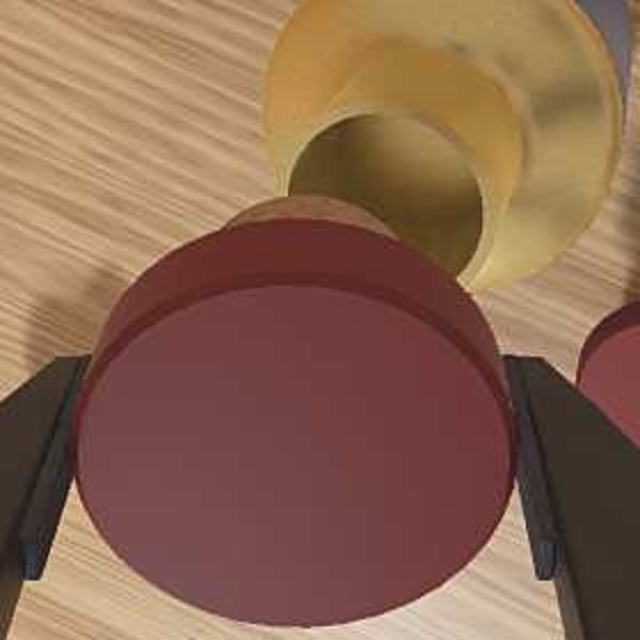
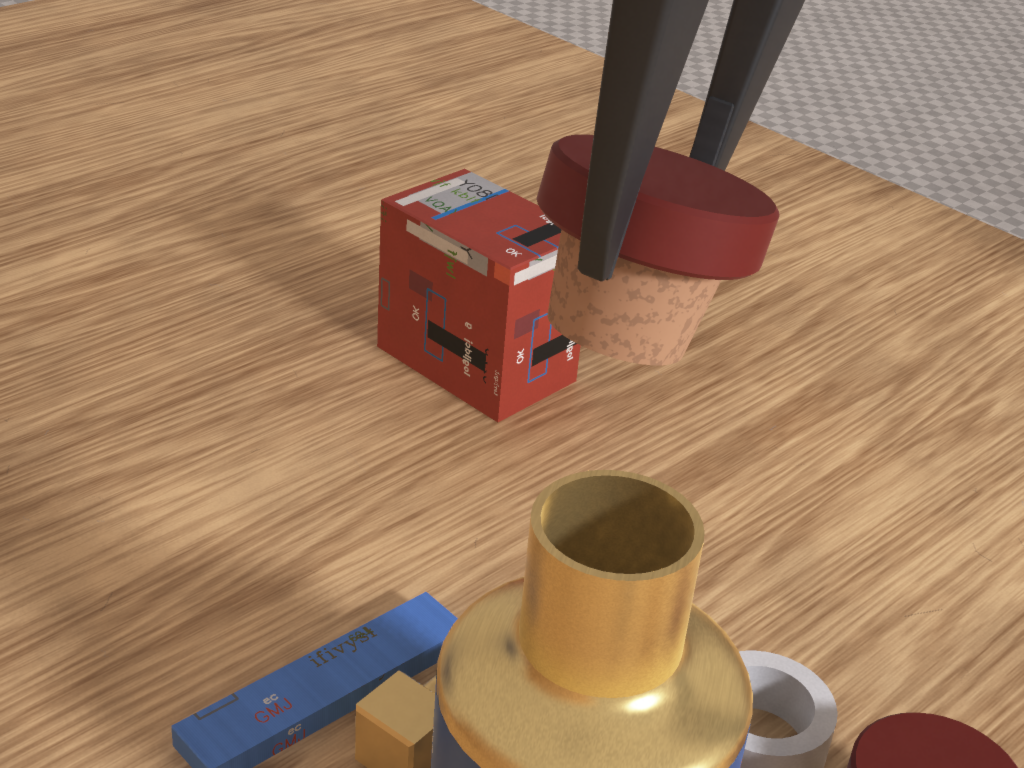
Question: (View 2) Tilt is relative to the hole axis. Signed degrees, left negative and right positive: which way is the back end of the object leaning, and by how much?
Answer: +9.7°
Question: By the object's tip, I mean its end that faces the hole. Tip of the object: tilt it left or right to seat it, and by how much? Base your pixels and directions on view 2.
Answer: Right by 9.7°
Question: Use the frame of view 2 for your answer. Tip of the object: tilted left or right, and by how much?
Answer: Left by 9.7°
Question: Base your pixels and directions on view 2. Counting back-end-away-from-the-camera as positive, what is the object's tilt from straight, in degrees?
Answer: 12.3 degrees
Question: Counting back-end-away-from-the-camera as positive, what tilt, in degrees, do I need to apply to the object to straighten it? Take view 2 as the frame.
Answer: -12.3 degrees
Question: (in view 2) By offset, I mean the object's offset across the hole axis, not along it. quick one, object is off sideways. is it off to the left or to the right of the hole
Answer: to the left
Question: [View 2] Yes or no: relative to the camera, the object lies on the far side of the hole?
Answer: Yes
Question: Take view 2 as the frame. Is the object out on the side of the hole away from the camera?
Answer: Yes
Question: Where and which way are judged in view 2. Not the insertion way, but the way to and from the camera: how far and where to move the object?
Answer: 2.1 mm closer to the camera
